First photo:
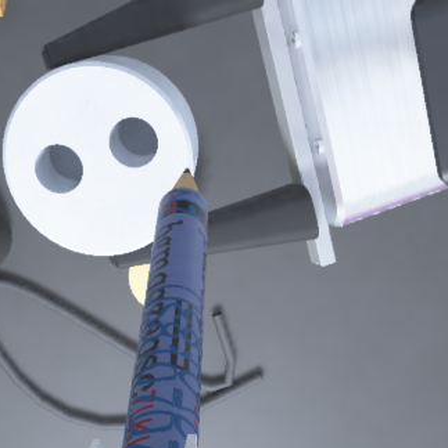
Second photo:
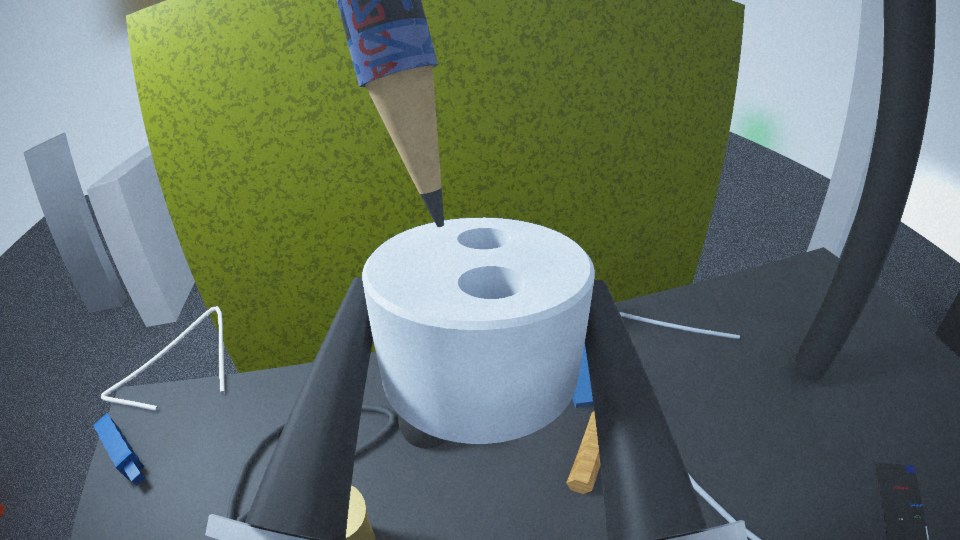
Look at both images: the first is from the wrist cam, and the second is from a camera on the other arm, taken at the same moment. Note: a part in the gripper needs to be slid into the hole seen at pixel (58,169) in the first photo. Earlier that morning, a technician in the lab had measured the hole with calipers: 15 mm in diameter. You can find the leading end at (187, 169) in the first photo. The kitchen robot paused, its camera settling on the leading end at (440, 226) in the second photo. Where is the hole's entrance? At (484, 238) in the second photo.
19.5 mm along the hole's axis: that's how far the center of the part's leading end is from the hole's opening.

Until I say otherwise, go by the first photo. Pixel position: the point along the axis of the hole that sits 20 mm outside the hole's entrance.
(44, 181)
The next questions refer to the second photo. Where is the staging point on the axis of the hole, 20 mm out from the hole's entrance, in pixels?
(483, 167)
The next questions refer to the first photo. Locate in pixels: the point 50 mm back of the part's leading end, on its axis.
(178, 256)
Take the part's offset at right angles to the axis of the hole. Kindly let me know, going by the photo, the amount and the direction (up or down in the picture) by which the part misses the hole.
Up, 3.5 mm
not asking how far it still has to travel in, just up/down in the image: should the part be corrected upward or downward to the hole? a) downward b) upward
a
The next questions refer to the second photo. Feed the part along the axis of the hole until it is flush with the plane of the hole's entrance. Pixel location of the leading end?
(446, 321)
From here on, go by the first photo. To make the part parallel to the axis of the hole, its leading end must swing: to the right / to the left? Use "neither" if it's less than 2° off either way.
neither
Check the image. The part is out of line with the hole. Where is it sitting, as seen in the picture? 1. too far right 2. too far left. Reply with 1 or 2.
1
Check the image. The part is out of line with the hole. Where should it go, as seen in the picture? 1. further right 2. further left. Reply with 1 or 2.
2
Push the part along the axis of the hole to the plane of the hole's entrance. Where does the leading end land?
(190, 158)
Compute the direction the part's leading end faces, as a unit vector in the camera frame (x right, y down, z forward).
[0.01, -0.60, 0.80]
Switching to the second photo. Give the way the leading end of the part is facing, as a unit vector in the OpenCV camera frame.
[0.23, 0.88, 0.41]
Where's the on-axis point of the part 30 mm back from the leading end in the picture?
(392, 51)
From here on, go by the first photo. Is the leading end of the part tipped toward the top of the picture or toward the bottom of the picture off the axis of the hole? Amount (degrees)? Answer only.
up, 13°
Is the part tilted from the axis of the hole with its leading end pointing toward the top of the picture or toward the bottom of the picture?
up
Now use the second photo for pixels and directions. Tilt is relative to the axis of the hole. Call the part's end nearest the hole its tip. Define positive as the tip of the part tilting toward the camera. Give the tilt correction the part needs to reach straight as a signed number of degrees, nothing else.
-3
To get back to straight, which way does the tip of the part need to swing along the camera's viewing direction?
Away from the camera
